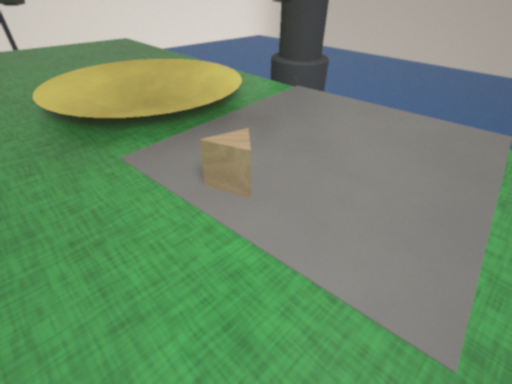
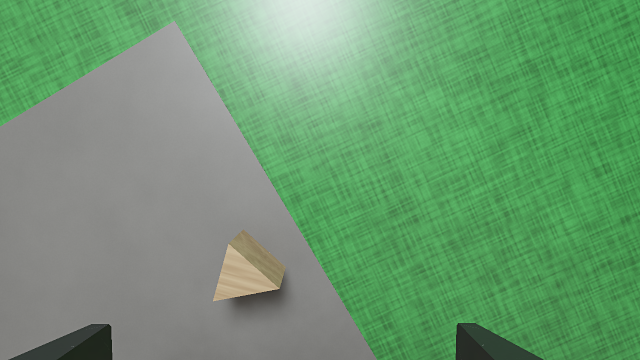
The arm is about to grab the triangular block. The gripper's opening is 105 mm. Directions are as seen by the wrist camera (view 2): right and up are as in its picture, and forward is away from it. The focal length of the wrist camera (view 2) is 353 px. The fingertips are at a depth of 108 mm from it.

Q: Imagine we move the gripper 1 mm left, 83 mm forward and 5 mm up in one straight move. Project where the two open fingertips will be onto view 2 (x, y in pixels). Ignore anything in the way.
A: (201, 262) and (395, 261)

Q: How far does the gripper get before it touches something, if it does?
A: All the way

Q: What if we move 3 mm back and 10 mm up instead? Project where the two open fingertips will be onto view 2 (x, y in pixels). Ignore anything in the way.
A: (105, 314) and (460, 313)

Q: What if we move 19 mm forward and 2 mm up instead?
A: (143, 312) and (435, 311)

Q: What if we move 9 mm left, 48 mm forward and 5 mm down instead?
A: (155, 303) and (393, 302)

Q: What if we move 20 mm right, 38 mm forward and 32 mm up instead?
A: (214, 223) and (468, 223)

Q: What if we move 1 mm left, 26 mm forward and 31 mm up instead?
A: (149, 229) and (426, 229)

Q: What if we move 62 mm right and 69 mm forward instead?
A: (317, 279) and (526, 279)

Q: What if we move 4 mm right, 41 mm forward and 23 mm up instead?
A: (178, 244) and (427, 244)
